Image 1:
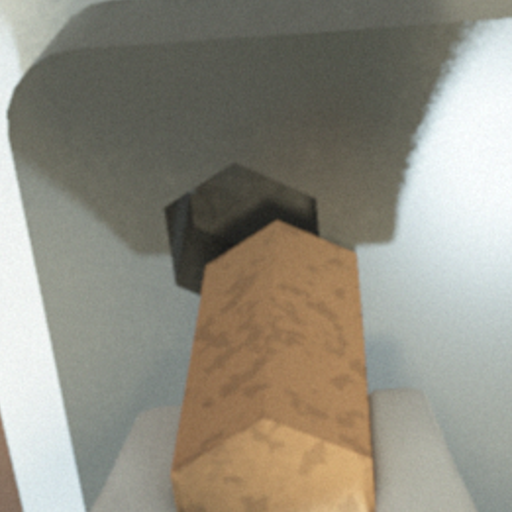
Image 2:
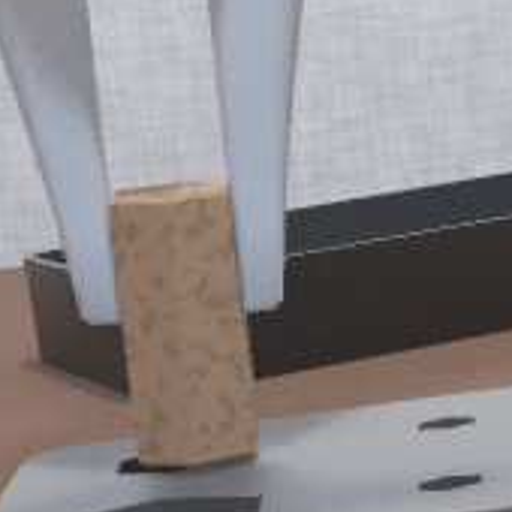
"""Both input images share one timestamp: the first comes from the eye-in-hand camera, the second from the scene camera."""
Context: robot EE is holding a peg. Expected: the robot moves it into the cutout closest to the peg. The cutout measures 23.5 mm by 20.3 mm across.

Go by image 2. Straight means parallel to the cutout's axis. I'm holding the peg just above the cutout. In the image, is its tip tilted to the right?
No
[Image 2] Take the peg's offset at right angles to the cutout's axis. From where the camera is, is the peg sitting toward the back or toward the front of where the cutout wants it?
front
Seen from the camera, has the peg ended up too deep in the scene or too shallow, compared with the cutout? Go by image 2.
Too shallow
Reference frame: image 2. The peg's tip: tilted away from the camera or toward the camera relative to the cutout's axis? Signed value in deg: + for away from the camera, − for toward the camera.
1
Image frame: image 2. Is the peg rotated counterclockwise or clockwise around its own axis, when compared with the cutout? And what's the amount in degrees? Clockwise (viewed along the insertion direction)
0 degrees
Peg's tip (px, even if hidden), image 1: [286, 294]
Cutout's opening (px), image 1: [244, 242]
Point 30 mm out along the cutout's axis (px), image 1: [218, 361]
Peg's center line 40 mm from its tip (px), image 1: [278, 479]
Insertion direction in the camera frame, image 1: [0.03, -0.42, 0.91]
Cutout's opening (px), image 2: [176, 459]
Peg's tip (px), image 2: [200, 455]
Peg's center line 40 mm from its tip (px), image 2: [174, 226]
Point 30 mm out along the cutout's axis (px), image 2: [149, 291]
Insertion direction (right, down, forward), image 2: [0.12, 0.97, 0.23]
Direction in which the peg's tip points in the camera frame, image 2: [0.07, 0.97, 0.24]
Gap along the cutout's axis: 0.16 cm
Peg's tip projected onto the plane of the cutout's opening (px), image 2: [202, 463]
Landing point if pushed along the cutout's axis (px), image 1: [286, 289]
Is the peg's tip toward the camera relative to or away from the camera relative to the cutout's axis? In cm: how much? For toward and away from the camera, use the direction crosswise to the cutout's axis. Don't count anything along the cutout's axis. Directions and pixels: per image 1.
Away, 0.59 cm
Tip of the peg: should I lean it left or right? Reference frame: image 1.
Right.
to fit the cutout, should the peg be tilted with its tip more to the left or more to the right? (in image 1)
right
